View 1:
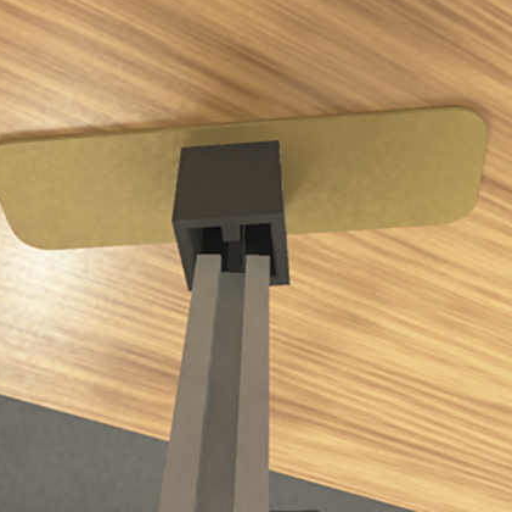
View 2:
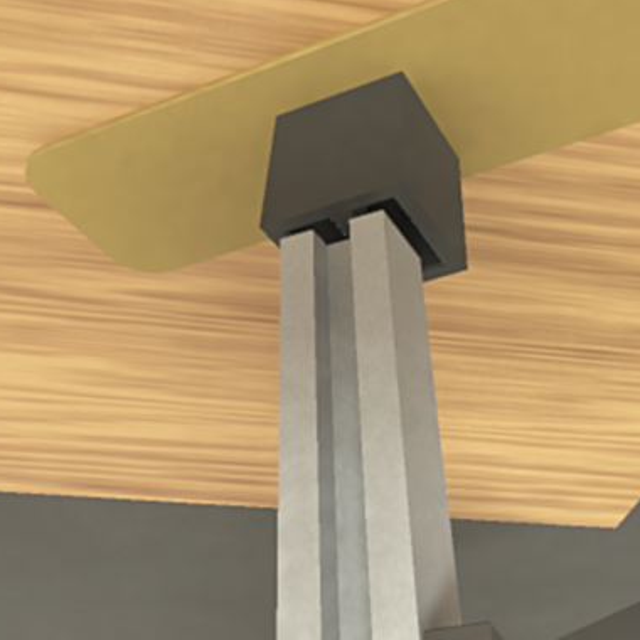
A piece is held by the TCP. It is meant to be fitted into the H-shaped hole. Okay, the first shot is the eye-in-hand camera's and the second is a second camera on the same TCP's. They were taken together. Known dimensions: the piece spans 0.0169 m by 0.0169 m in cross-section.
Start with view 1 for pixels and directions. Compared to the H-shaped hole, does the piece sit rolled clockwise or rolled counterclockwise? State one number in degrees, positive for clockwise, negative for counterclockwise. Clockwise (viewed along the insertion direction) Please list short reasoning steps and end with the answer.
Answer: Across its tip, its midline runs from (199,281) to (269,283)
Matched to the H-shaped hole, that would run from (199,284) to (269,280)
So it's rolled about 5° clockwise
Final answer: 5
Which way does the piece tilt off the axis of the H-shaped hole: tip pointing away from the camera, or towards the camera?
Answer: away
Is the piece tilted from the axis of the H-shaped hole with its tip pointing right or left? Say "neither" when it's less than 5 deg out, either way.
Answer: neither
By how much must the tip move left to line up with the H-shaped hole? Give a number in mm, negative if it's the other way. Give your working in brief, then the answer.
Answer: Tip at (234,282), H-shaped hole at (233,254)
Gap along the axis ≈ 3.8 mm
Pushed straight in, it lands at (234,269)
Its miss has a component of 1.2 px right
Scale that way ≈ 4.13 px/mm
Offset = 1.2 / 4.13 = 0.3 mm
Final answer: 0.3
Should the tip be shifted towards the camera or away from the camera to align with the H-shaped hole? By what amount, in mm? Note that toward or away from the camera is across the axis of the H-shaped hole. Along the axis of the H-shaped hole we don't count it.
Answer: 5.6 mm towards
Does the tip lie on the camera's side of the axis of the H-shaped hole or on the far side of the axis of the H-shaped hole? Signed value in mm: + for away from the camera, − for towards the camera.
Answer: 5.6
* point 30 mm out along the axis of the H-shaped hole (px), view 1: (230,376)
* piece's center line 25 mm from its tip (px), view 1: (227,374)
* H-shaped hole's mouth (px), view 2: (366,249)
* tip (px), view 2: (352,249)
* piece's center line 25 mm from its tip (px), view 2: (361,411)
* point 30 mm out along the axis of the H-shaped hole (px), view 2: (361,429)
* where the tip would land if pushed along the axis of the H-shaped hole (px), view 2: (353,230)
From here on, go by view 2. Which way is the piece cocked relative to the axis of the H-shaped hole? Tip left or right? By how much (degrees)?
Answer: 5 deg left
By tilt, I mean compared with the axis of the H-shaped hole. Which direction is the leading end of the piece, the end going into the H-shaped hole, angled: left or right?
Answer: left
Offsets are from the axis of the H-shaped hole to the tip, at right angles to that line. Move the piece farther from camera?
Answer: Yes
